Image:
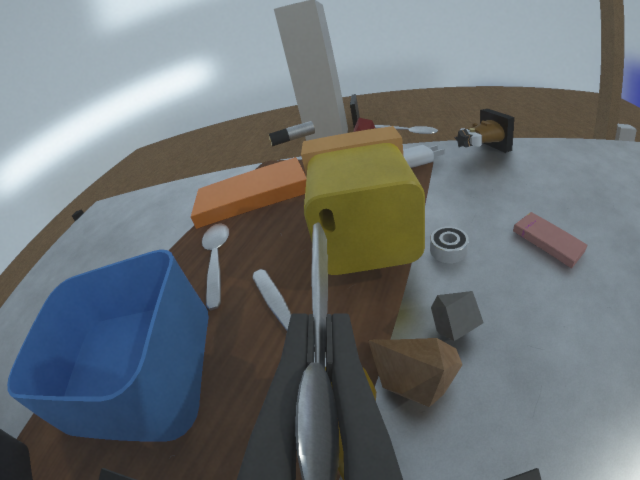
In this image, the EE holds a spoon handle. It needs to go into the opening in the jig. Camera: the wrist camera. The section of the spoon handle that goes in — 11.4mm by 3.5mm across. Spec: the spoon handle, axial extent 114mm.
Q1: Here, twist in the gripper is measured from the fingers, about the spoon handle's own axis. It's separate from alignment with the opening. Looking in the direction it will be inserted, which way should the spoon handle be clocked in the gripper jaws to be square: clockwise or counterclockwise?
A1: Clockwise
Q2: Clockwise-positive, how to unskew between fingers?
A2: +22°
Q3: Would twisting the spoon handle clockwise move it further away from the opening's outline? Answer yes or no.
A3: No
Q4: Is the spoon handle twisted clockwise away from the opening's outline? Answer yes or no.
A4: No
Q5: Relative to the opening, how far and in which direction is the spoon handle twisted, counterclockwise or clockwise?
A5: It's twisted 10° counterclockwise.
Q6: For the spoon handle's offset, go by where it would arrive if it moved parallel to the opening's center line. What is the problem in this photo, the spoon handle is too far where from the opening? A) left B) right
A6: A
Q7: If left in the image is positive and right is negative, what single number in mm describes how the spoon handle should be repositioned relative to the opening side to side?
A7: -3.7 mm
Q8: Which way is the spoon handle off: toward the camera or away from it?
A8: Toward the camera, 3.0 mm.
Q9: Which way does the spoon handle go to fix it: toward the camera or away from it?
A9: Away from the camera, 3.0 mm.
